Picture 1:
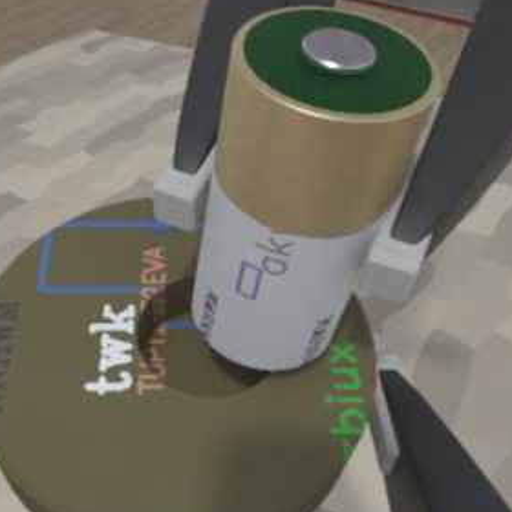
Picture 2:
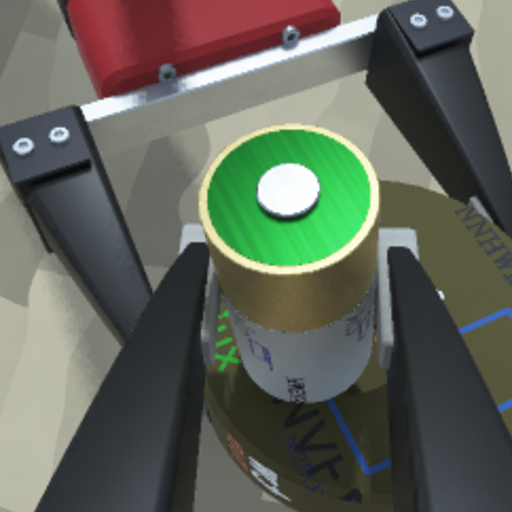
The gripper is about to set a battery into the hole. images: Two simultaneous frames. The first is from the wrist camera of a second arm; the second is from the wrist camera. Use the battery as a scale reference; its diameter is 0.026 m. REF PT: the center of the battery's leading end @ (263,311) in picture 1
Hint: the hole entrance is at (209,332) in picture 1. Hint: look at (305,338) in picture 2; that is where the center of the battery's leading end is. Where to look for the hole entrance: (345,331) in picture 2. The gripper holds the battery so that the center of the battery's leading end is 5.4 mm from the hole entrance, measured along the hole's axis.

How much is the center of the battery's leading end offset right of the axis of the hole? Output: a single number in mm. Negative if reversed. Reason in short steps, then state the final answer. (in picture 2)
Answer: Leading end at (305,338), hole at (345,331)
Gap along the axis ≈ 5.4 mm
Pushed straight in, it lands at (305,352)
Its miss has a component of 39.3 px left
Scale that way ≈ 4.93 px/mm
Offset = 39.3 / 4.93 = 8.0 mm
Answer: -8.0
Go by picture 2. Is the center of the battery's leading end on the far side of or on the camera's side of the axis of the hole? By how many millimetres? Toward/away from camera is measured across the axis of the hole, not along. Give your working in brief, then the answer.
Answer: Picture 2: leading end at (305,338), hole at (345,331)
Picture 1: leading end at (263,311), hole at (209,332)
Let g be the gap along the axis, d the offset away from picture 2's camera, and s the offset to the right in picture 2
s ≈ -8.0 mm
In picture 2 it looks -2.1 mm out along the axis: 0.49 g + 0.87 d + 0.04 s = -2.1
In picture 1 it looks 4.5 mm out along the axis: 0.56 g - 0.77 d + 0.31 s = 4.5
Solving: g = 5.4 mm, d = -5.1 mm
Answer: camera's side, 5.1 mm
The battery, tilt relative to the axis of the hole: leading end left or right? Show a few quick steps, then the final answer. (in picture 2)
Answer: Leading end at (305,338)
50 mm back along its center line: (288,193)
If it were straight, that would be at (303,168)
The difference has a component of 13.4 px left
At about 6.96 px/mm, that's 13.4 / 6.96 = 1.9 mm
Its rear end leans asin(1.9 / 50) = 2° that way, so its leading end points right
Answer: right
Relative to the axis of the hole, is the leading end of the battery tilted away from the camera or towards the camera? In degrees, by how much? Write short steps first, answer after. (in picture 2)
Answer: If it were straight, the battery would be seen about 29° from end-on
It's seen about 24° from end-on
Its rear end leans 29 - 24 = 5° towards the camera, so its leading end points away from the camera
Answer: away, 5 degrees
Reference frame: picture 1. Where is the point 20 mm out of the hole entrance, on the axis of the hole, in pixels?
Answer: (215,263)
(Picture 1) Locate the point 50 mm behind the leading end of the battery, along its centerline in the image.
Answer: (337,56)
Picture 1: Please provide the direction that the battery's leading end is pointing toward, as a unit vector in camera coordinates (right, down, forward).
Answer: [-0.08, 0.62, 0.78]
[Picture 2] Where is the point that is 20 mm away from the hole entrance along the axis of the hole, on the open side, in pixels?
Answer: (349,276)
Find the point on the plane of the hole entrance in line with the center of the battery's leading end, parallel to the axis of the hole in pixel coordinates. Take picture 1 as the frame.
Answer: (259,328)
